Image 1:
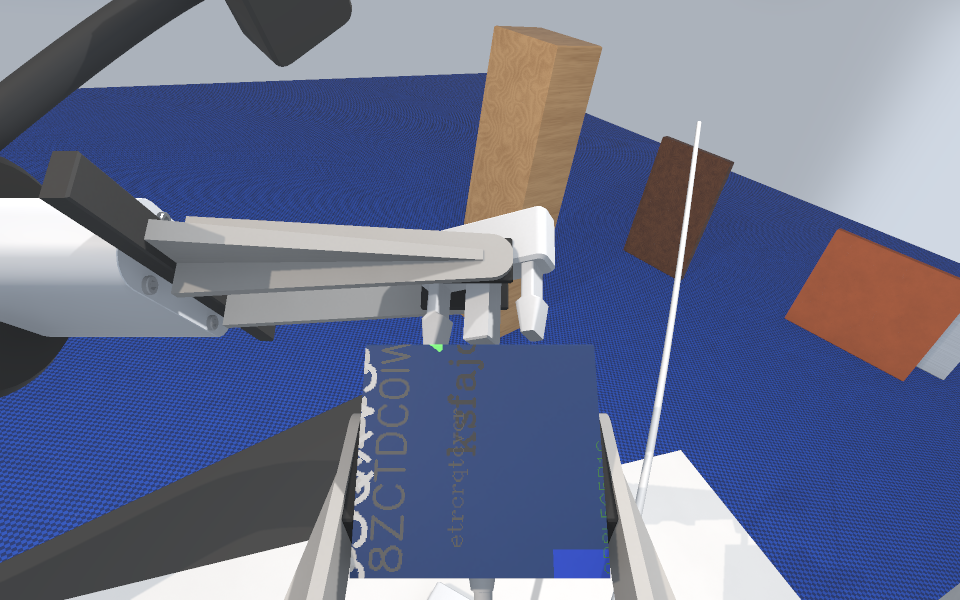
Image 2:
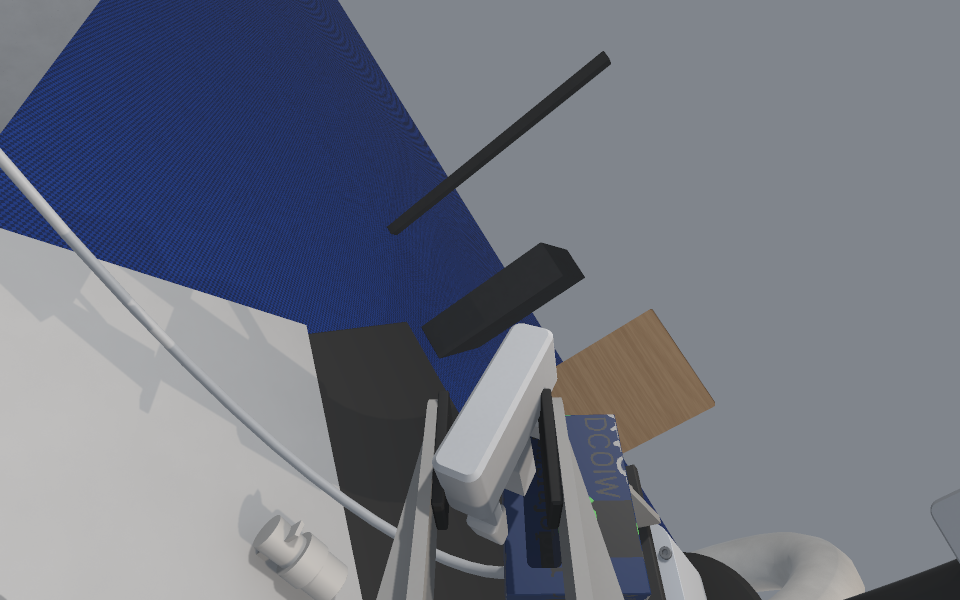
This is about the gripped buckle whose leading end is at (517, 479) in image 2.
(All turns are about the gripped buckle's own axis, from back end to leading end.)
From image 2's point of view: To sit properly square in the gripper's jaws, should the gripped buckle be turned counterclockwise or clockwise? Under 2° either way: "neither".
counterclockwise
